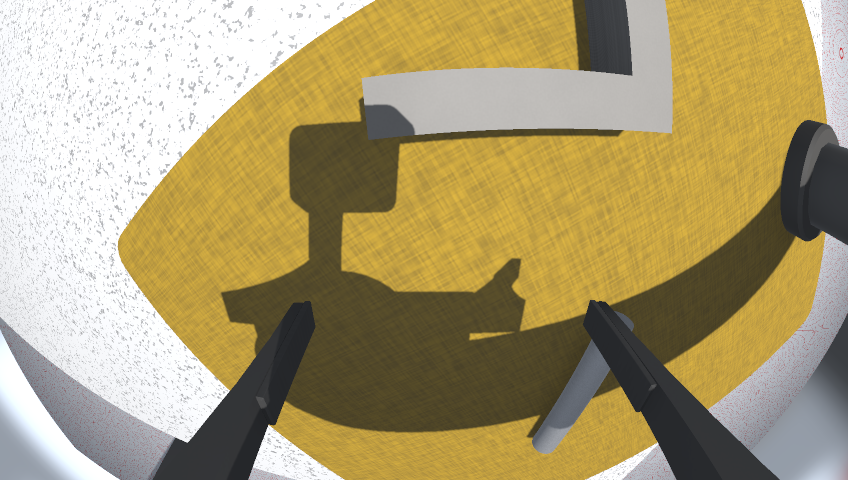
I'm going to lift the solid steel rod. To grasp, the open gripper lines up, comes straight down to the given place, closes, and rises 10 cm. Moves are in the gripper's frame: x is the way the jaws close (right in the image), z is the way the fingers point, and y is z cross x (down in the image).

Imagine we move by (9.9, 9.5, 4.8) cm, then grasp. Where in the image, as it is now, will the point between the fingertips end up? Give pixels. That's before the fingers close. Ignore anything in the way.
(593, 387)

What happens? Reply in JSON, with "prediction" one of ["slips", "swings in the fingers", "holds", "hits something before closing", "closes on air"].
{"prediction": "holds"}

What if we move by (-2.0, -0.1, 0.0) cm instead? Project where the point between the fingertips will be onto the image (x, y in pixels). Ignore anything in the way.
(385, 314)

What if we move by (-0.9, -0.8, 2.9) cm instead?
(422, 251)

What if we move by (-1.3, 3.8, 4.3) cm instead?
(413, 329)

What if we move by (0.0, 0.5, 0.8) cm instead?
(452, 314)

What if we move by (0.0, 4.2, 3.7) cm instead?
(442, 343)

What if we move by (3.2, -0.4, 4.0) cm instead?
(526, 249)

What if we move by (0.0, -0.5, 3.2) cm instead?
(448, 254)

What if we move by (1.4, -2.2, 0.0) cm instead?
(512, 247)
